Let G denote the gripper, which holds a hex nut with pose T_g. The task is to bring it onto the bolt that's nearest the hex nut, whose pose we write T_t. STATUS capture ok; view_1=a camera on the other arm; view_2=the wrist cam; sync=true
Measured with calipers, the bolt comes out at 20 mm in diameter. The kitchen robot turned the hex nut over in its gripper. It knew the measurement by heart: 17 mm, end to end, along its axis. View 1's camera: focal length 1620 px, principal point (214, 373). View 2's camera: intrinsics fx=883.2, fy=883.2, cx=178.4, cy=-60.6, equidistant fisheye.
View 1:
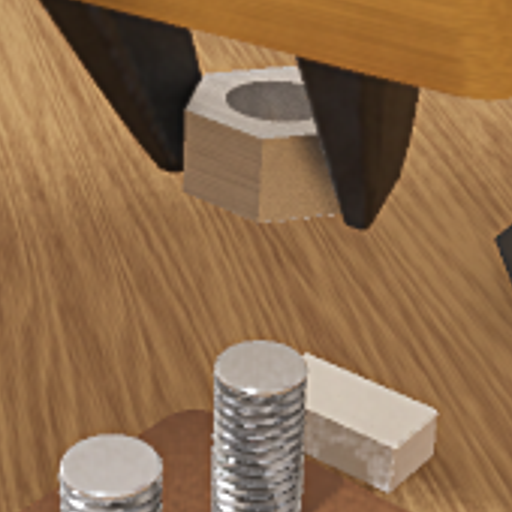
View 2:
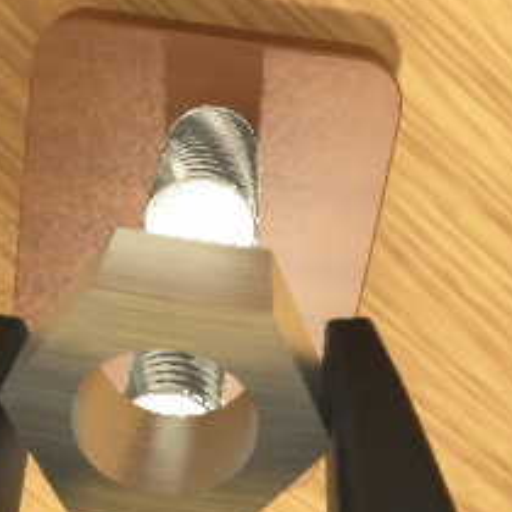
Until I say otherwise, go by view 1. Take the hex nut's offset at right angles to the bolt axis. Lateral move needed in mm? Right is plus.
-1.3 mm

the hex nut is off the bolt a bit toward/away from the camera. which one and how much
away, 2.3 mm

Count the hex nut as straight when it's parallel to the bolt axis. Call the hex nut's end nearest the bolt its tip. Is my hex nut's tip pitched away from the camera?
No.
